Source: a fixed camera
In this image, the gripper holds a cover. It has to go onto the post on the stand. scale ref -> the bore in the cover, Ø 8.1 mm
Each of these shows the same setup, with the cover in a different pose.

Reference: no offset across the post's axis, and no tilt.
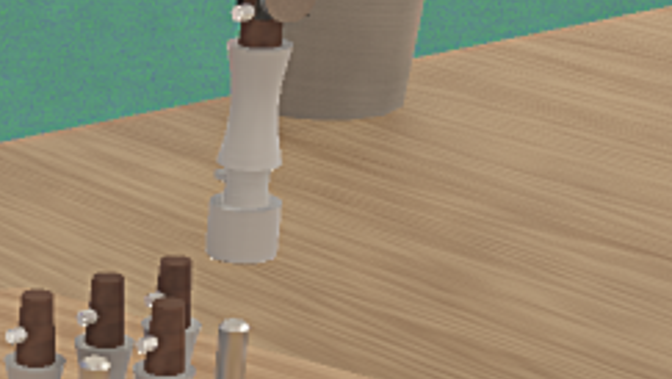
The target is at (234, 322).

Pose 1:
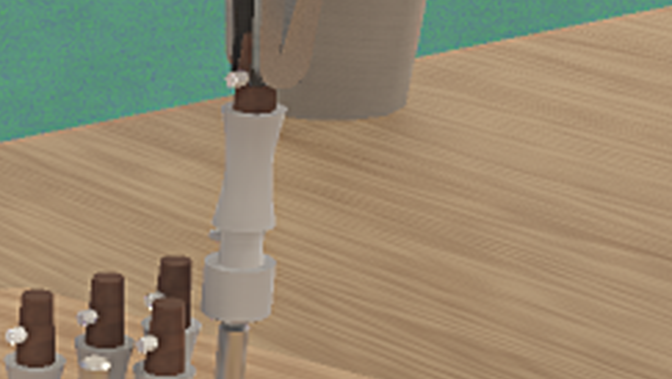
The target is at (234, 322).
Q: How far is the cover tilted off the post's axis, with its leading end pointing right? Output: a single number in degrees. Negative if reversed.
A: 0

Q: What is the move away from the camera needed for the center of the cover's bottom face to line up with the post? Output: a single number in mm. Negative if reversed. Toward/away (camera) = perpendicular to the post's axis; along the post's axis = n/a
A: 0.0

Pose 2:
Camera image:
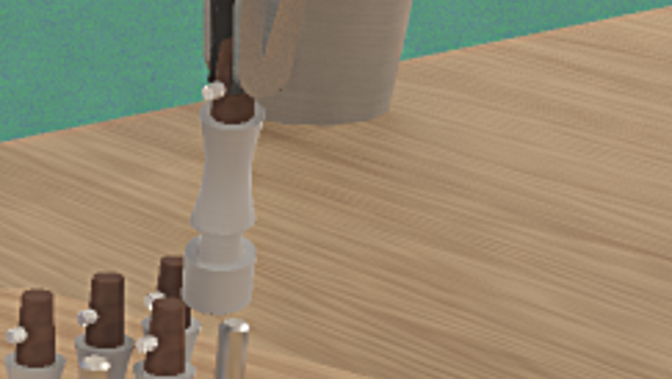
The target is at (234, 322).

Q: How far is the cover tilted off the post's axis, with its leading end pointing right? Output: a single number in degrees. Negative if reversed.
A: 0

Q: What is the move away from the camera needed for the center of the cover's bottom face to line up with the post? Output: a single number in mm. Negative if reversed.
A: -2.4

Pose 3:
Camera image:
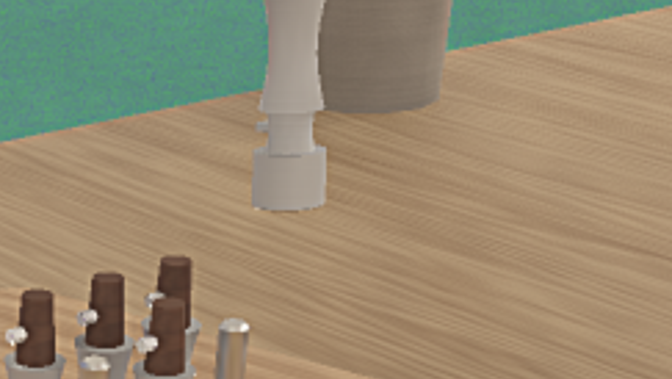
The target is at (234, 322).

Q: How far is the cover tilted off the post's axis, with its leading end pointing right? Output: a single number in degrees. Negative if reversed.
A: +4

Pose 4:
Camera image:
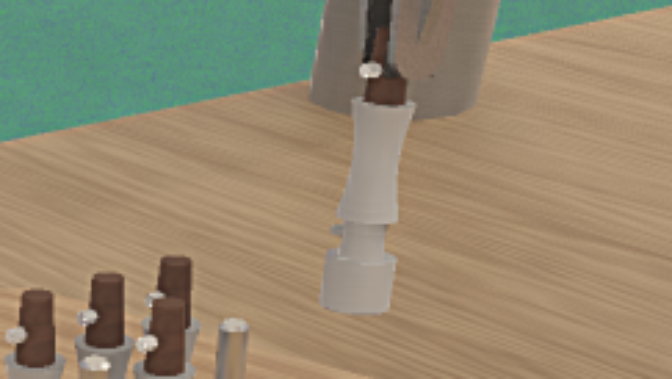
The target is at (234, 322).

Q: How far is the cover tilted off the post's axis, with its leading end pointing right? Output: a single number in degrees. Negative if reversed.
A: -2

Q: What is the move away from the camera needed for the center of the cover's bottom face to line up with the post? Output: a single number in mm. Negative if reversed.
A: -14.0

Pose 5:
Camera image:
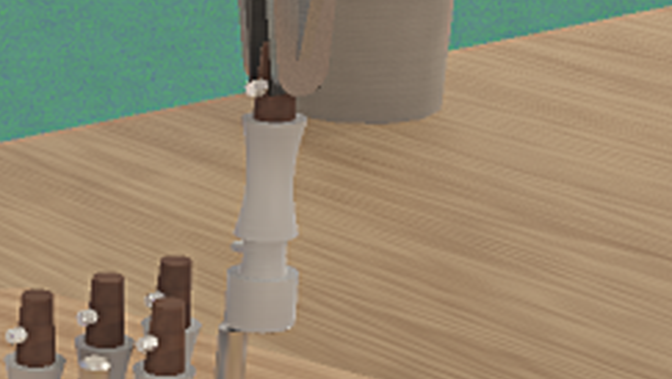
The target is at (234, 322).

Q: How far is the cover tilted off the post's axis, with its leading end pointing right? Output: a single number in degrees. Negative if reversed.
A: +1

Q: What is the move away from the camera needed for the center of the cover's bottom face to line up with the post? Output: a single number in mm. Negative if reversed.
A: +0.8

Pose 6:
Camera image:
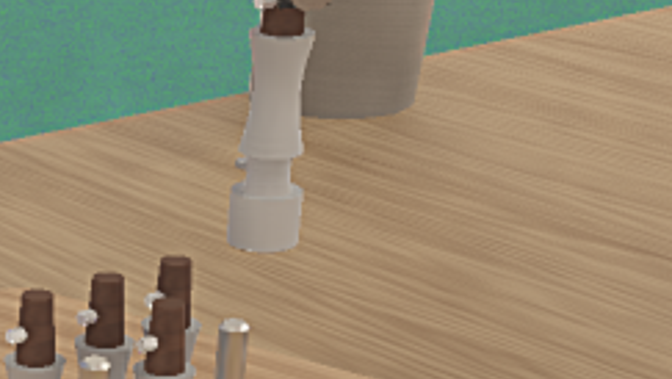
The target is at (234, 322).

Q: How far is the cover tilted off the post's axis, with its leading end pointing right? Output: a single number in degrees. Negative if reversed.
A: 0

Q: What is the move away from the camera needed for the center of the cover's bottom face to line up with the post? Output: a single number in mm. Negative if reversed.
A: -2.8

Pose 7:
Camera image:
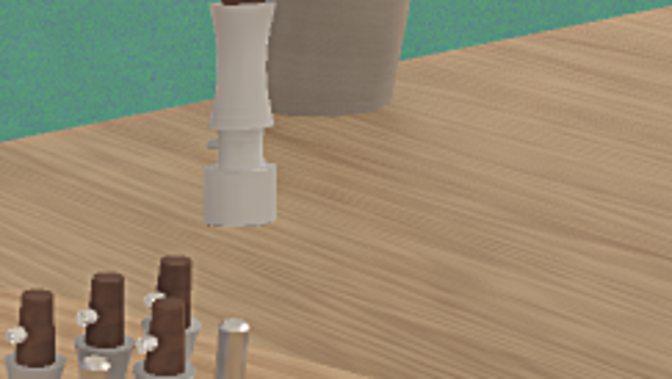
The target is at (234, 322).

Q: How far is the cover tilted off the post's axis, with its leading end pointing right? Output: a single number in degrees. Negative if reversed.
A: +4

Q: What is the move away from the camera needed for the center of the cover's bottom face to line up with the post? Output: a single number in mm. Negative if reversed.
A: +3.2
